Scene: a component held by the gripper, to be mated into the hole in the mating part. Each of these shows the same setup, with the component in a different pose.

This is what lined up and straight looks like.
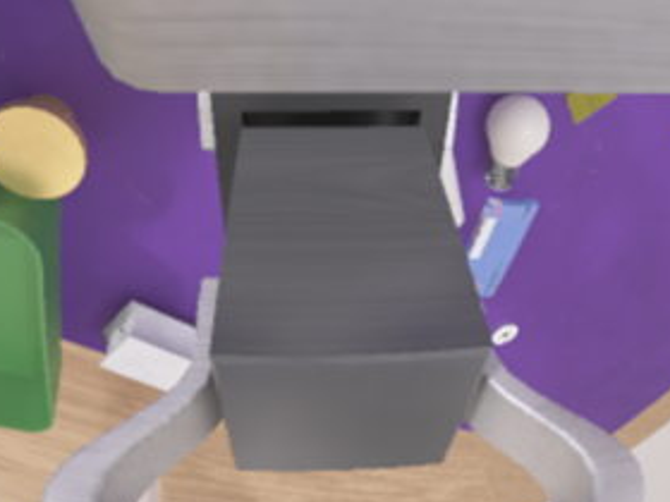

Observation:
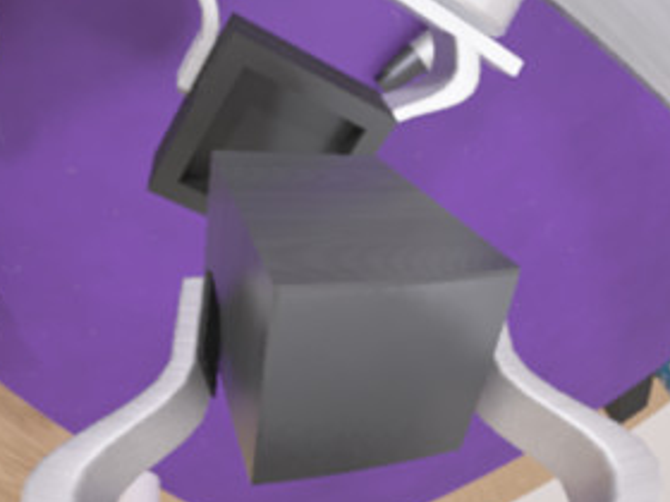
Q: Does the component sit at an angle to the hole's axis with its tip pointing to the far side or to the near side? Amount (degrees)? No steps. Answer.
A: 7° to the far side
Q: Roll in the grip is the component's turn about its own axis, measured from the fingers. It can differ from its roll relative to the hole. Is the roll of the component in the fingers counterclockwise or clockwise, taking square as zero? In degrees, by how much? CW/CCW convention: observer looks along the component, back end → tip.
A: 7° clockwise
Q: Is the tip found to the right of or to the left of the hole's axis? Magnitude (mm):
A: 0 mm

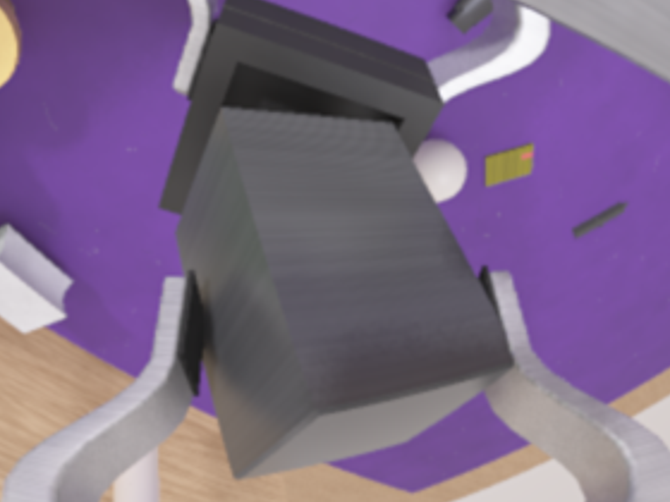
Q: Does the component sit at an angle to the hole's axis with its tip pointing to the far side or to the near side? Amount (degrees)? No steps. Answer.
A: 14° to the near side
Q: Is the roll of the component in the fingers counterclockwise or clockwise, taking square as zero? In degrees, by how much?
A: 23° clockwise
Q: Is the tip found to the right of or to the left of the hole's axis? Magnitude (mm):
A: 3 mm left

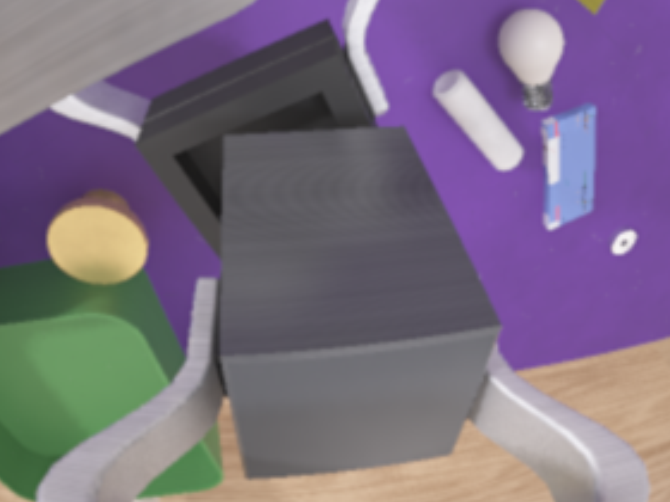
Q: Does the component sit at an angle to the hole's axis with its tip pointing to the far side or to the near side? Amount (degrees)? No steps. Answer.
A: 1° to the far side
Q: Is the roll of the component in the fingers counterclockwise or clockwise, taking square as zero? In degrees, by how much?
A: 0°
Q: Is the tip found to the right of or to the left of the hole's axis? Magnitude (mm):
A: 8 mm right

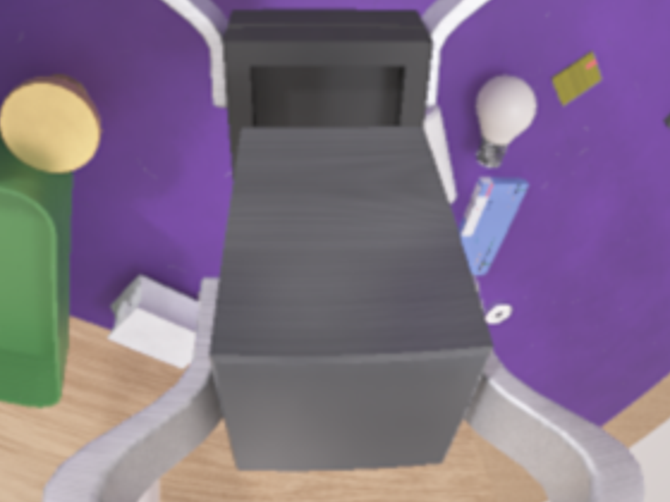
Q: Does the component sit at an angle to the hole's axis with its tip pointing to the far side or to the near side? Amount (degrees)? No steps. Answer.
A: 0°
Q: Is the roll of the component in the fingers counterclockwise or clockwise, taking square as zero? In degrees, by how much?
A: 0°
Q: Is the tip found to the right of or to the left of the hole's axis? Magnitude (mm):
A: 0 mm

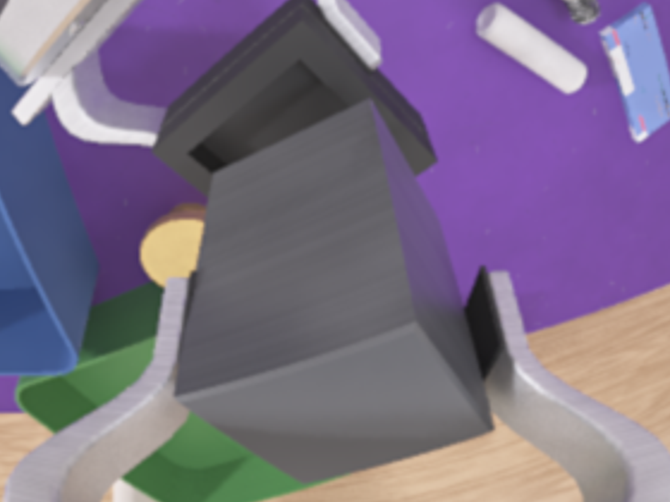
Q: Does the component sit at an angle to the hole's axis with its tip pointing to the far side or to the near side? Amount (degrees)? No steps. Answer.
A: 0°
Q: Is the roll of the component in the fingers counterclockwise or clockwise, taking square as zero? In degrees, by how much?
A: 30° counterclockwise
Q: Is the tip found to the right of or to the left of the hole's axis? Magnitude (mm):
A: 8 mm right

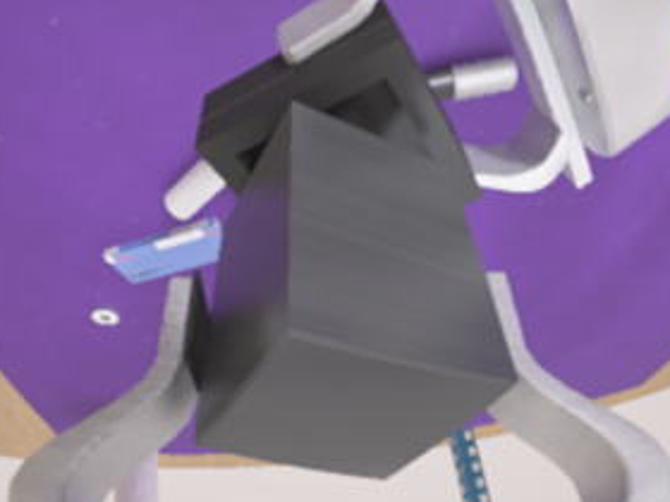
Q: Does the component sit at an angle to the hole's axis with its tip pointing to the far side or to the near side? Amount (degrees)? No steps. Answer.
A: 3° to the far side
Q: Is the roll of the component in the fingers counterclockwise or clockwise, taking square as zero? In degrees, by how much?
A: 26° clockwise
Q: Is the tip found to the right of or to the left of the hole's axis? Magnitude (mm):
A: 5 mm left

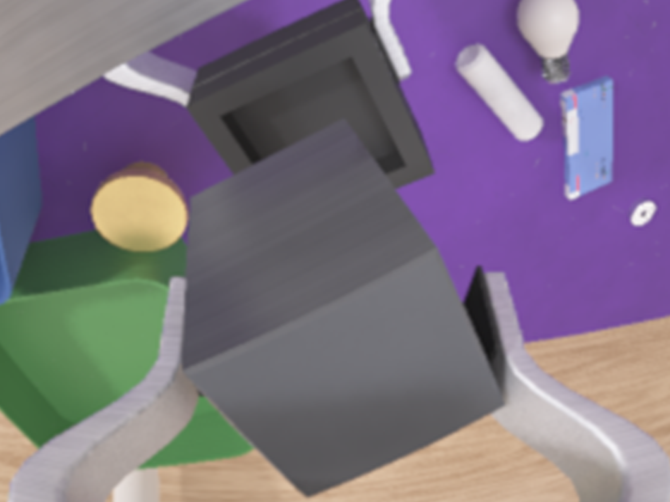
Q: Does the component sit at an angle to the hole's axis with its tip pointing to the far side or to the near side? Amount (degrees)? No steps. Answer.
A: 14° to the far side
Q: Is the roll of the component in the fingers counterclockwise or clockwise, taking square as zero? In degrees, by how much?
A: 26° counterclockwise
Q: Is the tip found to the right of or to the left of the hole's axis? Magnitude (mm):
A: 4 mm left
